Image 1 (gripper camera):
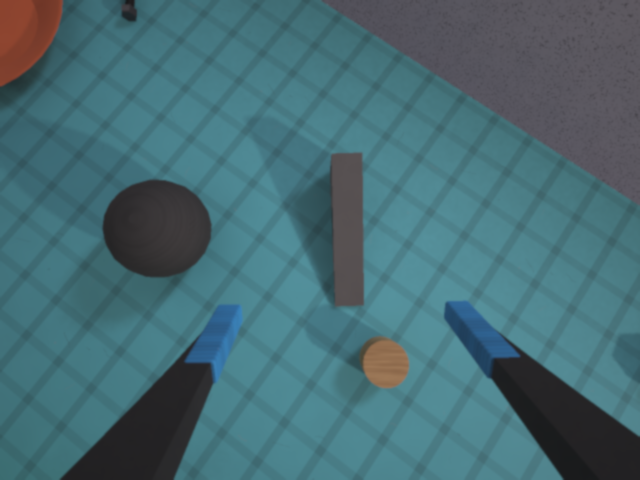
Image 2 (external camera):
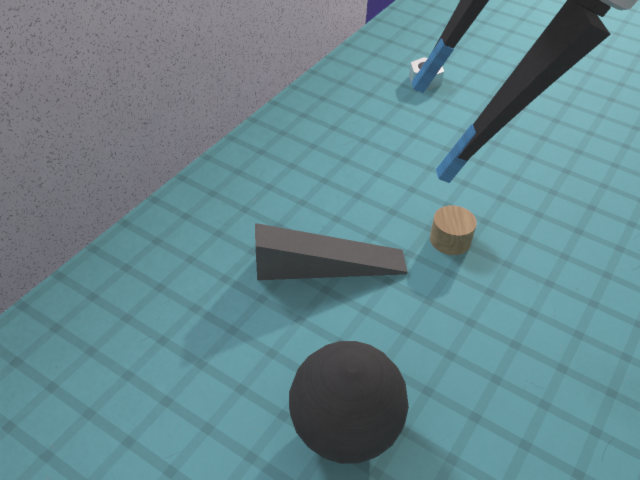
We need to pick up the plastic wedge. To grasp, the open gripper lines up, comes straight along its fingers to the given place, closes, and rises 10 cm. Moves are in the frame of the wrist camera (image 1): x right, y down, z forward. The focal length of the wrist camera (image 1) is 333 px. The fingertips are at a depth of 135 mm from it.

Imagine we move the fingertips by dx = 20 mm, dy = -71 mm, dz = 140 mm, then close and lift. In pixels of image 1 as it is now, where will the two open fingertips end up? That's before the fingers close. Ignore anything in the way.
[306, 190] and [405, 188]

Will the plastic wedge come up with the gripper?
Yes.
